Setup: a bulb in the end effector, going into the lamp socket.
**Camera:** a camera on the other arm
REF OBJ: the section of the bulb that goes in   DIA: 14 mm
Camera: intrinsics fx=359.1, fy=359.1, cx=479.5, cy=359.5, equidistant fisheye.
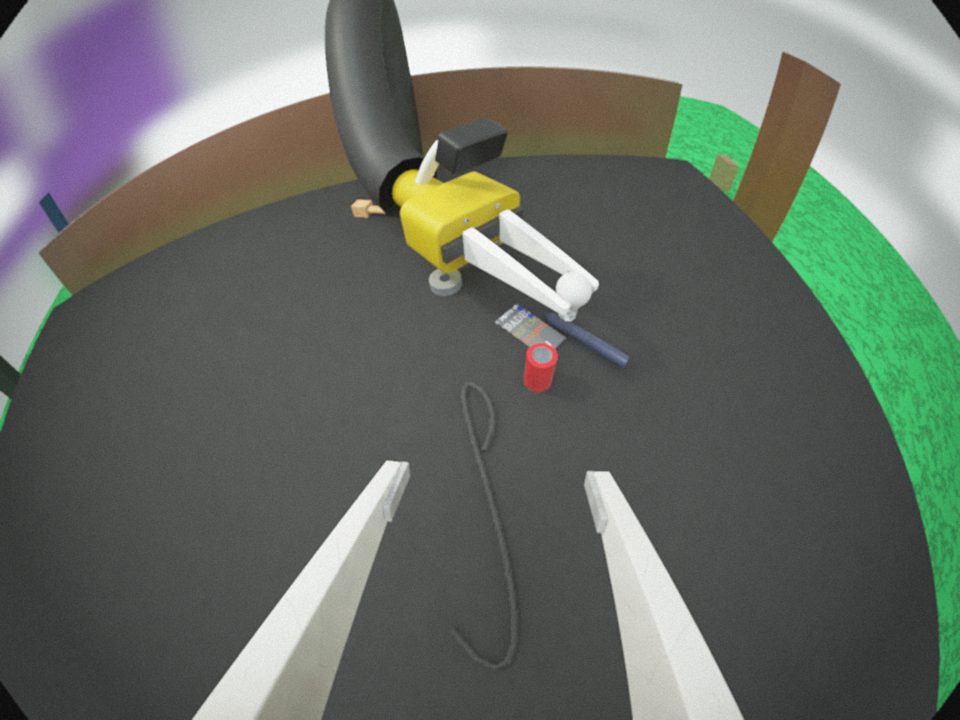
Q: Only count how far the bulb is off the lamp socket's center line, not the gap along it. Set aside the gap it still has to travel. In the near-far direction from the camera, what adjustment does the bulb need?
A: Move it nearer the camera.
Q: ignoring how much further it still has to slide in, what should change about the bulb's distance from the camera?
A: make it closer
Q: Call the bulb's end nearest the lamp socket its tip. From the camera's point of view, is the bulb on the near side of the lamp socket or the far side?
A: The far side.
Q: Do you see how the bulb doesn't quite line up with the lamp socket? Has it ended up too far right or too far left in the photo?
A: It's ended up too far right.
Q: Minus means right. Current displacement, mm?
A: -12.8 mm
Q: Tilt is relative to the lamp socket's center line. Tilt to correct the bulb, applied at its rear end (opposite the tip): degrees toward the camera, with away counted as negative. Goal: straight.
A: -3°
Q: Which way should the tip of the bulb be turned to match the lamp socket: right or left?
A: Right
